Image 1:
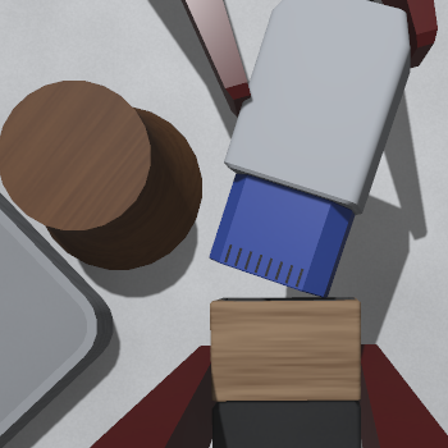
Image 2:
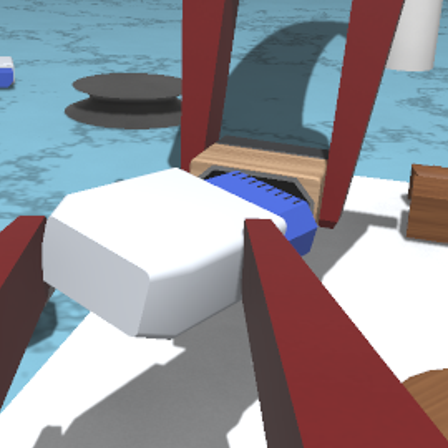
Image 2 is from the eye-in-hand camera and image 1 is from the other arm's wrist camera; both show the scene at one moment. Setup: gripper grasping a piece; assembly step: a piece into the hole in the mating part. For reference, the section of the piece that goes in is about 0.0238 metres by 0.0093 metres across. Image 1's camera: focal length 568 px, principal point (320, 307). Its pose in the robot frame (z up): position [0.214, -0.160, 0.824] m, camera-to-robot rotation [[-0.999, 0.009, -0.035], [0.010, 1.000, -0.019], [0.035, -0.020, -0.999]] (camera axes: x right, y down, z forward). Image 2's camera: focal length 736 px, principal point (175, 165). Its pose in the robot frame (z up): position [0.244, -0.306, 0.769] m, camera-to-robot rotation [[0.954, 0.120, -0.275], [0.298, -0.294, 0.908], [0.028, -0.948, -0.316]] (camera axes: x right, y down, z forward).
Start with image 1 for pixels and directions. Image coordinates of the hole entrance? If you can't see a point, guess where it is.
(286, 299)
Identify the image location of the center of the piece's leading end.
(266, 278)
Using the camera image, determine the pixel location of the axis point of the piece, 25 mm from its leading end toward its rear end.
(307, 153)
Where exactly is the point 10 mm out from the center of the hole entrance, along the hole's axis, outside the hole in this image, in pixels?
(286, 247)
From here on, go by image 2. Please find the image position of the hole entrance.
(250, 198)
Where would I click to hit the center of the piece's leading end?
(265, 206)
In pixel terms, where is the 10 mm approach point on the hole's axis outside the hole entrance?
(240, 211)
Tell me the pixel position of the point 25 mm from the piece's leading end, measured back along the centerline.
(196, 233)
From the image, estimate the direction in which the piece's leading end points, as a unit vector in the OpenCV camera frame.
[0.59, -0.15, 0.80]
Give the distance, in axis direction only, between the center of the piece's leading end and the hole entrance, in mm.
4.1
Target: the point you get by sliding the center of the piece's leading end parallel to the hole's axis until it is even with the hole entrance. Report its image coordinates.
(269, 201)
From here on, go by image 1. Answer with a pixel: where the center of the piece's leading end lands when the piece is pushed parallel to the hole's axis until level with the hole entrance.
(266, 299)
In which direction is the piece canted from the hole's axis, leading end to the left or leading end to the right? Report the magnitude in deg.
18.9° left
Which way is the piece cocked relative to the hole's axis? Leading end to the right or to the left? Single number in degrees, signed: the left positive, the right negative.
18.9
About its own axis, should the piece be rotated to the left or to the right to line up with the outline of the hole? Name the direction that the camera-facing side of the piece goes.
Right
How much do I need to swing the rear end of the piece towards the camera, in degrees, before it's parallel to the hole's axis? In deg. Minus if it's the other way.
-1.6
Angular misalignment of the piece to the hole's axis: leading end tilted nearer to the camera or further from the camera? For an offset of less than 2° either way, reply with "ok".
ok
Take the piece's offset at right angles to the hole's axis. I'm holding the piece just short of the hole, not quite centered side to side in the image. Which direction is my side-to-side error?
Leftward.
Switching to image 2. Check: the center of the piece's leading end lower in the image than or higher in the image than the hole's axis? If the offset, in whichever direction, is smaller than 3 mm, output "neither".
neither
